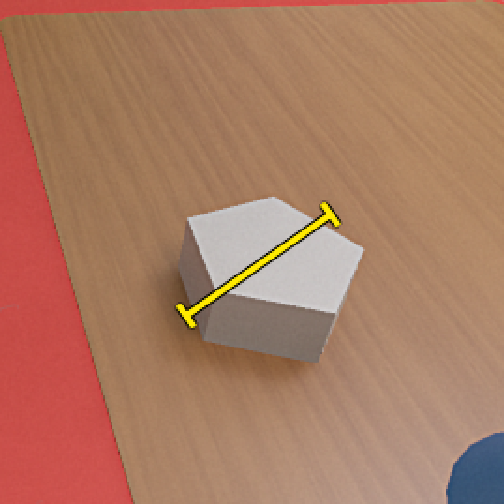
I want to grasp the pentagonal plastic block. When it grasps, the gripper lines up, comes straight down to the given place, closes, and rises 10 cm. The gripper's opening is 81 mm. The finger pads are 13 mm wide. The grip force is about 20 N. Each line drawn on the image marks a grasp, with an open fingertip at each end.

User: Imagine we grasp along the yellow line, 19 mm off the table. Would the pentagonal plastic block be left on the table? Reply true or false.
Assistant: false
